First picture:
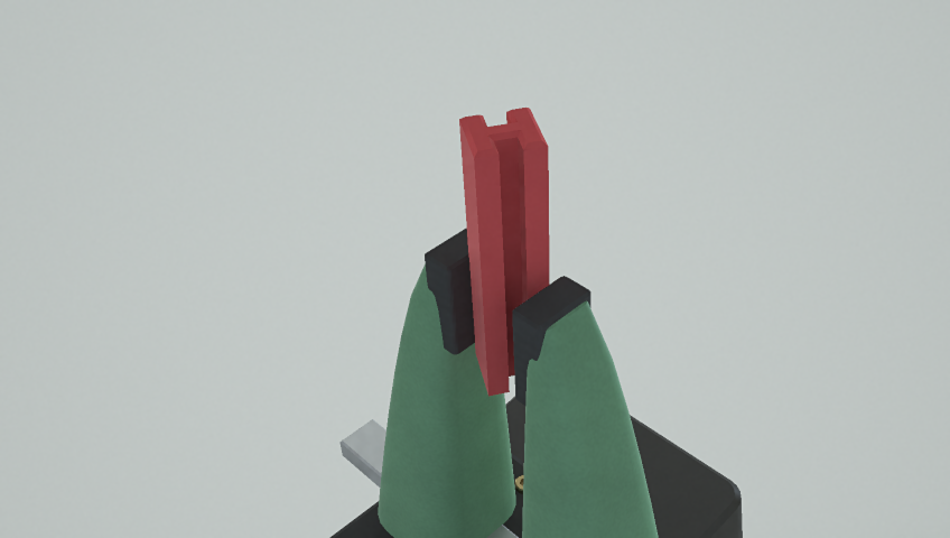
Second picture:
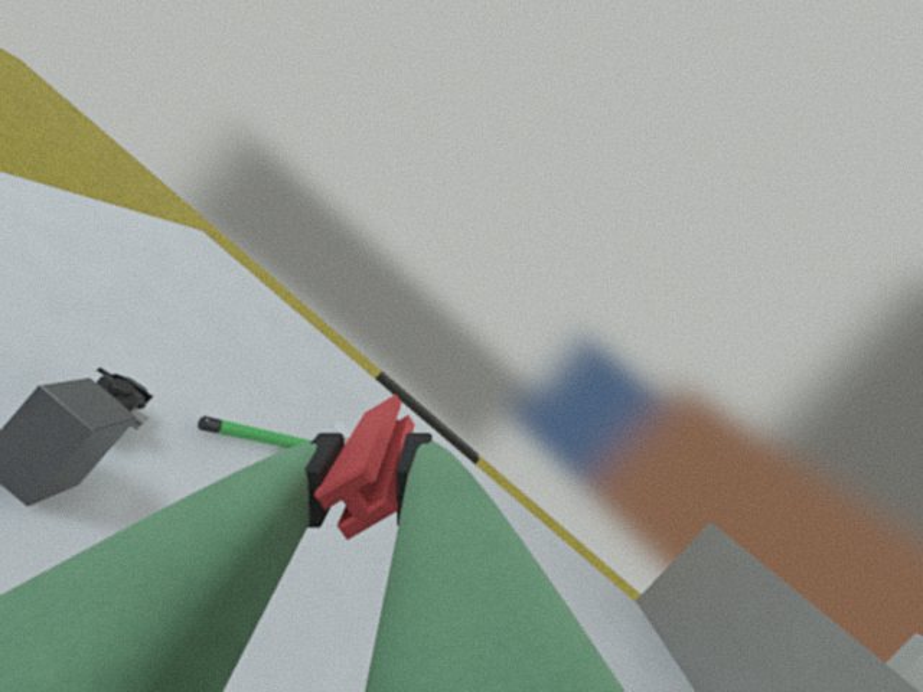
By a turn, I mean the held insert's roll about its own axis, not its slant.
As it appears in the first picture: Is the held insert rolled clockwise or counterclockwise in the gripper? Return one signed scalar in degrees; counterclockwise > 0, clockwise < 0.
-32

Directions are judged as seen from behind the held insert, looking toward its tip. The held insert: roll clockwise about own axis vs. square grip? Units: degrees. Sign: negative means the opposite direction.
-32

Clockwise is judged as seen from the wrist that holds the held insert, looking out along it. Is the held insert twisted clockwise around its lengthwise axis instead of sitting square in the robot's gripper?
No
